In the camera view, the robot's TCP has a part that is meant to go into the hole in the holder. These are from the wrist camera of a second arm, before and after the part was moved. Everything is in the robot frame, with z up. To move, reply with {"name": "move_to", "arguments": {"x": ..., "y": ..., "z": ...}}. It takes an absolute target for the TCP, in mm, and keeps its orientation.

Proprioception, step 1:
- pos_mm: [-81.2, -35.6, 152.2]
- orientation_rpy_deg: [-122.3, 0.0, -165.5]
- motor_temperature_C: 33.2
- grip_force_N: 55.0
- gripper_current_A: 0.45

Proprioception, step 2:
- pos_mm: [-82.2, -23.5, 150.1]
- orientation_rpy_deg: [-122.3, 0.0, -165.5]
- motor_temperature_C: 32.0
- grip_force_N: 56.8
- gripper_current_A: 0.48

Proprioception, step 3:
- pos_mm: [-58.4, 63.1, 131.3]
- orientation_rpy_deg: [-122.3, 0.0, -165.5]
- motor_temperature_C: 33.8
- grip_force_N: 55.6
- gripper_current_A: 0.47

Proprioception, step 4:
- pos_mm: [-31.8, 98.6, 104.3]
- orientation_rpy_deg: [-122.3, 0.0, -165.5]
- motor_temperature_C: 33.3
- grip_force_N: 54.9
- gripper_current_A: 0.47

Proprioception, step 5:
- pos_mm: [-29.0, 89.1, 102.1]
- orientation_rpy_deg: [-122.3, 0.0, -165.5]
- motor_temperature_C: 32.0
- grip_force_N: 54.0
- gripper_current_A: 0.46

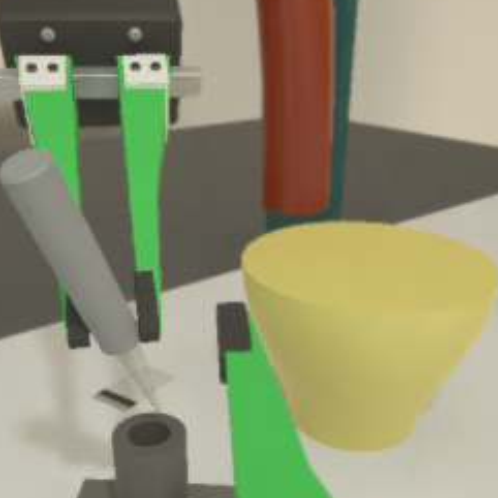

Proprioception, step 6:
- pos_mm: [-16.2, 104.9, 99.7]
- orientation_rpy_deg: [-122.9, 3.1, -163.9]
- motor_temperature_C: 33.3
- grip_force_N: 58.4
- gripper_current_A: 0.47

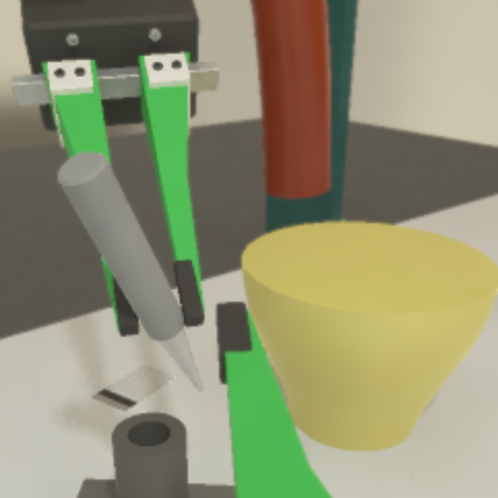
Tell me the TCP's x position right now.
-16.2
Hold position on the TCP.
{"name": "move_to", "arguments": {"x": -16.2, "y": 104.9, "z": 99.7}}
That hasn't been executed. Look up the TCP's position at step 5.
[-29.0, 89.1, 102.1]
